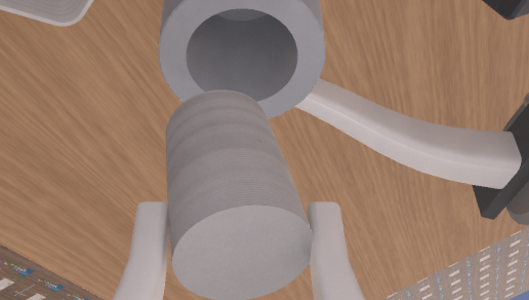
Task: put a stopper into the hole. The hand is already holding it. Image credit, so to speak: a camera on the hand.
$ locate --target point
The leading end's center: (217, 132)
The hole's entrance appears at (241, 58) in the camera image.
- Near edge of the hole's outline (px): (243, 8)
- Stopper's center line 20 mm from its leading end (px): (230, 191)
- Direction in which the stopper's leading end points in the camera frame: [-0.16, -0.74, 0.65]
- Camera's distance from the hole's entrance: 18.3 cm
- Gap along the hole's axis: 22 mm
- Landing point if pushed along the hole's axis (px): (218, 74)
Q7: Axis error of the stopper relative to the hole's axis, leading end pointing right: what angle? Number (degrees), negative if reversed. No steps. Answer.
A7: -9
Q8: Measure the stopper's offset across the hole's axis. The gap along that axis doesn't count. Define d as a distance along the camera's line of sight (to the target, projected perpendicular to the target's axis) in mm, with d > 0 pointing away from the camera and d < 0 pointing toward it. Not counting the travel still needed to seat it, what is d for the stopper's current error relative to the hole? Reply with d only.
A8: 5
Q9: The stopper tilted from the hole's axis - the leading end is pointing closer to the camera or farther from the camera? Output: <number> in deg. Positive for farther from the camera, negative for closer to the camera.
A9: 2
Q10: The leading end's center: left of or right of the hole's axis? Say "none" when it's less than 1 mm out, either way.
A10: Left
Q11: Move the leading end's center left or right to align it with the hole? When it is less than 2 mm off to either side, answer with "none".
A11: Right
